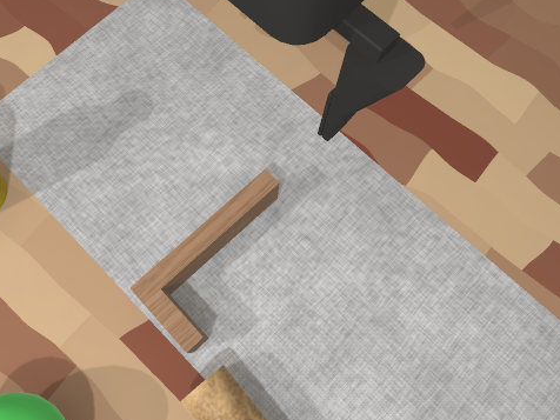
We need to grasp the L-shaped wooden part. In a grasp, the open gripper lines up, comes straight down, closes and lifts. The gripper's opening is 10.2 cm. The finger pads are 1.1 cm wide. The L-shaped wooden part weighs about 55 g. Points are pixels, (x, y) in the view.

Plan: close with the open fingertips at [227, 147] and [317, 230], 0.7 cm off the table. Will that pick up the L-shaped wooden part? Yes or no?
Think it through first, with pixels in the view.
Way in: clear.
The fingers overlap it by 2.6 cm from their tips.
Width at the pads: 1.5 cm
Once gripped, the pads press on it head-on.
Weight: about 55 g
Center of mass: [201, 260], 8.0 cm horizontally from the middle of where it's gripped
The pads can hold that.
Answer: Yes
